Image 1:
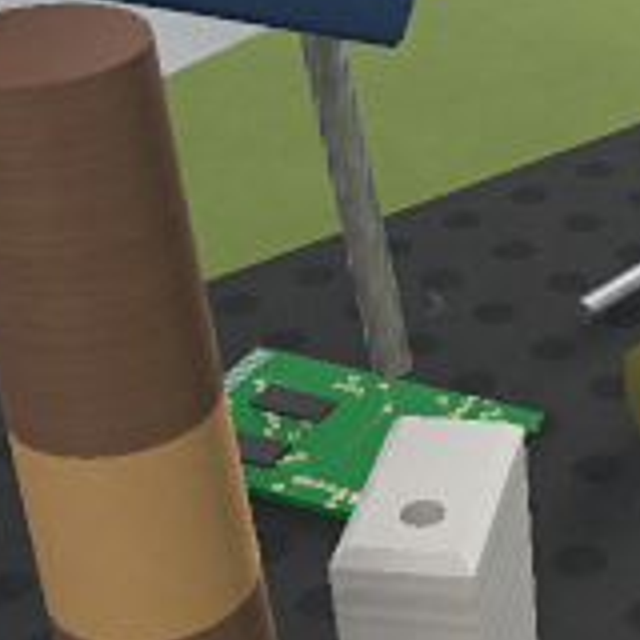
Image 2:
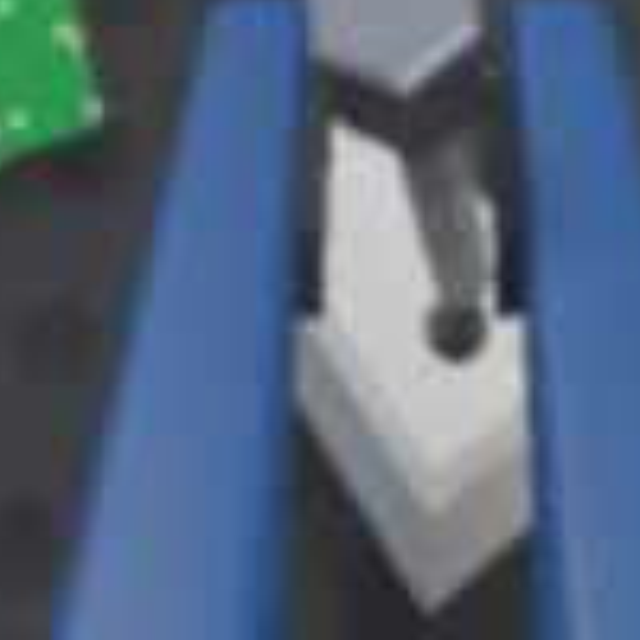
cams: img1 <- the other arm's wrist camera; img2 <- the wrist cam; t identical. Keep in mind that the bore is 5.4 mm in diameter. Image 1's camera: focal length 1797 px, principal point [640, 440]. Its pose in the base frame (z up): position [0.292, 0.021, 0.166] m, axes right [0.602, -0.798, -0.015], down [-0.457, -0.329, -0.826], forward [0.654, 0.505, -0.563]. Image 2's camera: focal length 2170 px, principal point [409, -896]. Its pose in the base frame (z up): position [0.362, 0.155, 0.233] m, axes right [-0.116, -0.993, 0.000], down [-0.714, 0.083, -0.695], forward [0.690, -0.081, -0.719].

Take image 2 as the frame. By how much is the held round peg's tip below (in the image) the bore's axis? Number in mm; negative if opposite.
2

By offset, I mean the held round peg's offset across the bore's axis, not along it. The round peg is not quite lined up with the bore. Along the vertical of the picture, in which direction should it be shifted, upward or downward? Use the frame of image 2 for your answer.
Upward

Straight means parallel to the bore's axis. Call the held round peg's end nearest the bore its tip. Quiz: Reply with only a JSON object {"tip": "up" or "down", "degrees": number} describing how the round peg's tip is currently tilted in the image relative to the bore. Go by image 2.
{"tip": "up", "degrees": 3}

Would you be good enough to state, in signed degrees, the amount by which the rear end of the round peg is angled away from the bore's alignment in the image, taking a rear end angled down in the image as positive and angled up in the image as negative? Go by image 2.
+3°

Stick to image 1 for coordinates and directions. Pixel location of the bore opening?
[423, 513]

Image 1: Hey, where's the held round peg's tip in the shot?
[392, 368]

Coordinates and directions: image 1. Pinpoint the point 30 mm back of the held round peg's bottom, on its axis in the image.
[338, 116]

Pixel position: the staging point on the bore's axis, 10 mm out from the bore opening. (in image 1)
[415, 443]

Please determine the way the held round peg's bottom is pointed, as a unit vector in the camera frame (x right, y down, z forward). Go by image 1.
[0.11, 0.83, 0.54]

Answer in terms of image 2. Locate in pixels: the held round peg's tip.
[461, 274]

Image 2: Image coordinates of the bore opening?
[456, 326]

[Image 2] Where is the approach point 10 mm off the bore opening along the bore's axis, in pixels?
[458, 289]

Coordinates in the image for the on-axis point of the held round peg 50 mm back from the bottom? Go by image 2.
[404, 46]

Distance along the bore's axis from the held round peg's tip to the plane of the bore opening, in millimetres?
21 mm

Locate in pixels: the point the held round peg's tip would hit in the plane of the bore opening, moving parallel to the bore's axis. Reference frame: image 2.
[457, 356]

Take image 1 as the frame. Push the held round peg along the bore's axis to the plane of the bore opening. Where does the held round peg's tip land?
[409, 521]
